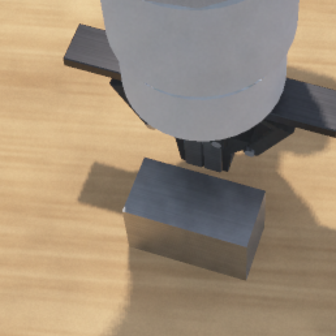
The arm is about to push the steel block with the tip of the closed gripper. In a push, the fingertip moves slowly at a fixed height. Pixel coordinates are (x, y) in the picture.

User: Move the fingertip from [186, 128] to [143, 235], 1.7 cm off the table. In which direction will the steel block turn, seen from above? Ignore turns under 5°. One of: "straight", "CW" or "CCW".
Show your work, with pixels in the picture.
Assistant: In the picture, it goes mostly down.
The center of mass is at [195, 219].
The push's line passes left of the center of mass.
Pushing down, left of the center of mass, turns it counterclockwise.
Answer: CCW
